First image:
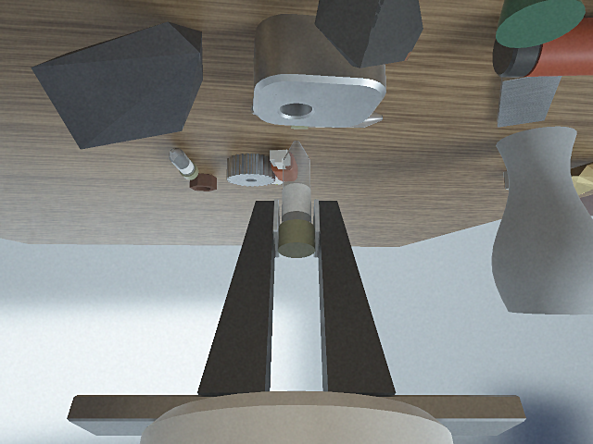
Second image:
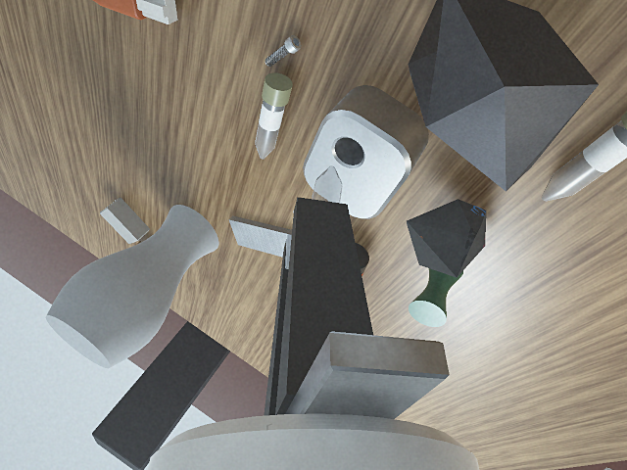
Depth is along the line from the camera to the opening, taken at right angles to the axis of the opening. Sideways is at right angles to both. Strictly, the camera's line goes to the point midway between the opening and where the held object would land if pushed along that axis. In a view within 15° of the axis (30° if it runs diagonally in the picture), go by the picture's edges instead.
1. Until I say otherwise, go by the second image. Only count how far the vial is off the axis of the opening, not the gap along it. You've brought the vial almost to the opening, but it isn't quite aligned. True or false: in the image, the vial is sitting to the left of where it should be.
True
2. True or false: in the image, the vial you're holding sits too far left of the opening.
True
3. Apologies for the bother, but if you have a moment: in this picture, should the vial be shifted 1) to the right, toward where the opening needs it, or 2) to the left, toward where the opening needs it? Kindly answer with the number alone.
1
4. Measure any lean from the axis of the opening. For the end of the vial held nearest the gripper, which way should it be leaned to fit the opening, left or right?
left
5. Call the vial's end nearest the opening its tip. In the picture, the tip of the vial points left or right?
left
